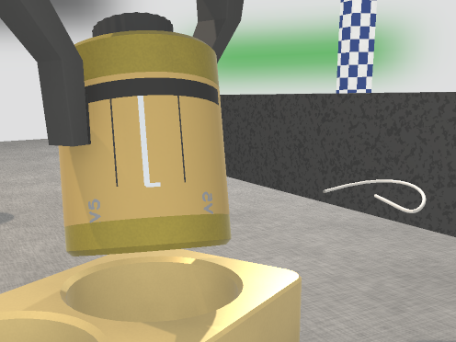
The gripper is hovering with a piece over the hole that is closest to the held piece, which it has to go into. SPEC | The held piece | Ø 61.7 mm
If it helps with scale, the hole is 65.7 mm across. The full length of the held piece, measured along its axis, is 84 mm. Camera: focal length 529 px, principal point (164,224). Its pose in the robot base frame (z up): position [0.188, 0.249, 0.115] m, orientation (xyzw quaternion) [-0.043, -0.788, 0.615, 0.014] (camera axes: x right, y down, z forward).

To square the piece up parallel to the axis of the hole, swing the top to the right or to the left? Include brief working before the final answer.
Leading end at (149,250)
50 mm back along its center line: (139,118)
If it were straight, that would be at (144,114)
The difference has a component of 5.1 px to the left
At about 2.73 px/mm, that's 5.1 / 2.73 = 1.9 mm
Its top leans asin(1.9 / 50) = 2° that way, so its leading end points to the right
Final answer: Right
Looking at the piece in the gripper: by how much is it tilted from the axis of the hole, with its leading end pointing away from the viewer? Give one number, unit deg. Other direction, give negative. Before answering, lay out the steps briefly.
If it were straight, the piece would be seen about 73° from end-on
It's seen about 89° from end-on
Its top leans 89 - 73 = 16° away from the viewer, so its leading end points toward the viewer
Final answer: -16
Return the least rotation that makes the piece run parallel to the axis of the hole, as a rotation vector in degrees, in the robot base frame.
[-16, -1, 0]
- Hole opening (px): (151,283)
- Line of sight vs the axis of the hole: 70 deg
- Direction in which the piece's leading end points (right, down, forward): [0.08, 1.00, -0.03]
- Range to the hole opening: 20.5 cm
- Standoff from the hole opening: 13.8 mm
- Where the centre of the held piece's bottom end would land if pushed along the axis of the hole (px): (150,284)
